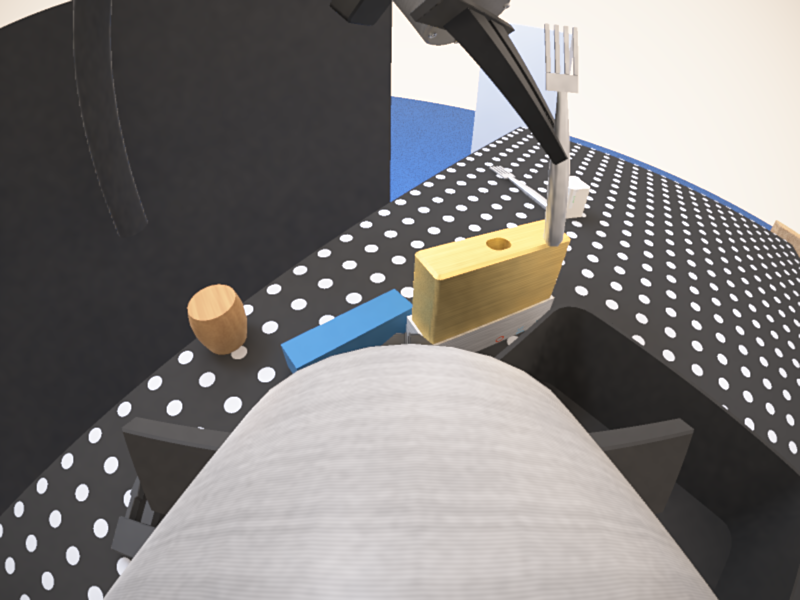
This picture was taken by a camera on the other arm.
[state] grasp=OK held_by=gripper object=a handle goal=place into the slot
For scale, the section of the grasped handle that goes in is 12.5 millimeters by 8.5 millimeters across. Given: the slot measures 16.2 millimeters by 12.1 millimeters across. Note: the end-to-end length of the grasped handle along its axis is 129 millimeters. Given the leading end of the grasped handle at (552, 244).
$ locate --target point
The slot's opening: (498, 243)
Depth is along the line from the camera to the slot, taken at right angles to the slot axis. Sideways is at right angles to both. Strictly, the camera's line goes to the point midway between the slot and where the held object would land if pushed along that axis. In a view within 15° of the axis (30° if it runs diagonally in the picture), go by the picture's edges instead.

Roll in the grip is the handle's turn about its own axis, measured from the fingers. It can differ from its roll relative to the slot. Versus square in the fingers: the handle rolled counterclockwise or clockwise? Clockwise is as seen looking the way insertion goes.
counterclockwise
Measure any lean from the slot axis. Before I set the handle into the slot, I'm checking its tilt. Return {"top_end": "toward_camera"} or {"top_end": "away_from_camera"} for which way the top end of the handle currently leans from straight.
{"top_end": "away_from_camera"}
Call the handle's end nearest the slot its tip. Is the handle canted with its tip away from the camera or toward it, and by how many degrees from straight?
Tip toward the camera, 8°
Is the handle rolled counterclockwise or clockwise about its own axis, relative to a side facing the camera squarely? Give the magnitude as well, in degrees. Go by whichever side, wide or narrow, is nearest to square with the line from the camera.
20° counterclockwise
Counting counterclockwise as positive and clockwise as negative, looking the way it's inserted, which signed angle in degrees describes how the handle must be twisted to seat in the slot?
29°
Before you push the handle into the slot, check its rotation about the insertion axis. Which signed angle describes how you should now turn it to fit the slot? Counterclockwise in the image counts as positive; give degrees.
+29°
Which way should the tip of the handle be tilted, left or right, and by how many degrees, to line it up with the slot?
Left, 9 degrees
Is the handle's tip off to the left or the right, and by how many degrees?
The right, 9°
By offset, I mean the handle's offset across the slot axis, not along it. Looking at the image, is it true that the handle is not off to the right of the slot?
No
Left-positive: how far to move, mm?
32 mm
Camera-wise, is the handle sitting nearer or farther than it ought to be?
farther
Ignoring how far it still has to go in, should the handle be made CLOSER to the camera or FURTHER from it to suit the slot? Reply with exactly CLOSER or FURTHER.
CLOSER
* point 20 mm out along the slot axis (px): (504, 214)
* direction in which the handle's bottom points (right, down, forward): [0.07, 0.85, 0.53]
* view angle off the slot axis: 58°
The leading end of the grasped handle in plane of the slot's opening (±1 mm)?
yes
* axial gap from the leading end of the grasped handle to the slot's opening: 1 mm
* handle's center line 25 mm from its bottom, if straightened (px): (562, 209)
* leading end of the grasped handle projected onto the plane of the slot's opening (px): (552, 246)
